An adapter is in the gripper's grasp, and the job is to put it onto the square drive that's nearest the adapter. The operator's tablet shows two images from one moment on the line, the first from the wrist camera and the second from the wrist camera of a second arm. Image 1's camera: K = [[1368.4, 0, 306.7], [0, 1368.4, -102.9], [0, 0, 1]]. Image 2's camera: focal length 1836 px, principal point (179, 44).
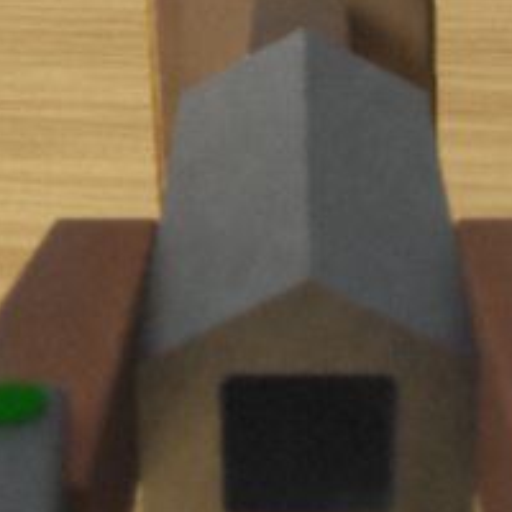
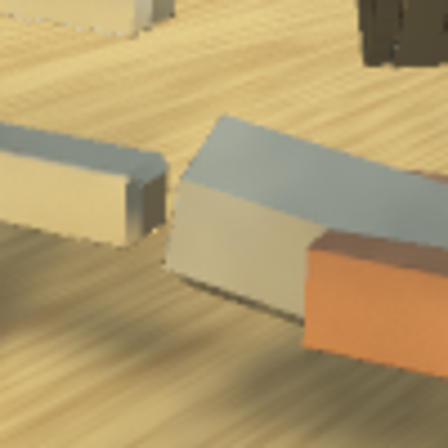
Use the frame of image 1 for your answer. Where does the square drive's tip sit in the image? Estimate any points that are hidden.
(300, 141)

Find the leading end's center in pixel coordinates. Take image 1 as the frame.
(303, 153)

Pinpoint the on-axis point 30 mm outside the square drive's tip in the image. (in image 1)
(299, 266)

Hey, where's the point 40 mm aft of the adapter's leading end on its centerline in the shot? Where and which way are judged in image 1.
(307, 410)

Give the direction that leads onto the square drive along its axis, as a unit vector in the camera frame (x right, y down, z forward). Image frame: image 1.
[0.00, -0.20, 0.98]

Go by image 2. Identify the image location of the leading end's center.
(204, 201)

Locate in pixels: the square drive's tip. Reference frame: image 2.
(154, 203)

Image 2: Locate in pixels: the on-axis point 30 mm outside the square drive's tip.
(334, 240)

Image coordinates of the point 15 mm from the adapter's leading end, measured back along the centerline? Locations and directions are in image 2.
(293, 230)

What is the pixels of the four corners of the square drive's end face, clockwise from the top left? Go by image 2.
(141, 181), (170, 162), (167, 224), (138, 245)

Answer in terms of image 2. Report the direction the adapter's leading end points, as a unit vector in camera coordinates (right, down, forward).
[-0.89, -0.27, 0.36]

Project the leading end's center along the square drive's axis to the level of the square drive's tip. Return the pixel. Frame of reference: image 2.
(156, 191)

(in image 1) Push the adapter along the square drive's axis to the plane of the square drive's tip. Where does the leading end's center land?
(303, 125)

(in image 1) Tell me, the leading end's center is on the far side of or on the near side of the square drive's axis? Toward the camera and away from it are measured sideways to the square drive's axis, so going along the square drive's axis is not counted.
Near side

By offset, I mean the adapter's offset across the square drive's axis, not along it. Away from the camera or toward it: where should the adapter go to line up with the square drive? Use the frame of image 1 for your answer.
Away from it

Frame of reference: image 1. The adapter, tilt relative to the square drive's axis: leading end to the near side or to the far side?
Near side

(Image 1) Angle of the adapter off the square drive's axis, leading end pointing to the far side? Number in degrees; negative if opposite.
-7

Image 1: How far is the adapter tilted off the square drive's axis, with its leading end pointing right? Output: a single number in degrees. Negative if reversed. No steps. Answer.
0

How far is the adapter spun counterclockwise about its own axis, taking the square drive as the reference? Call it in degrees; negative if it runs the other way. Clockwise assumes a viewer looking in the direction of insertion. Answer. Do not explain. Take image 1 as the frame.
-2

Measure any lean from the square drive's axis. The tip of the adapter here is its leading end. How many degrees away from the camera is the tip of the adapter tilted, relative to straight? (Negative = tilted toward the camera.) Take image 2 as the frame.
-3°
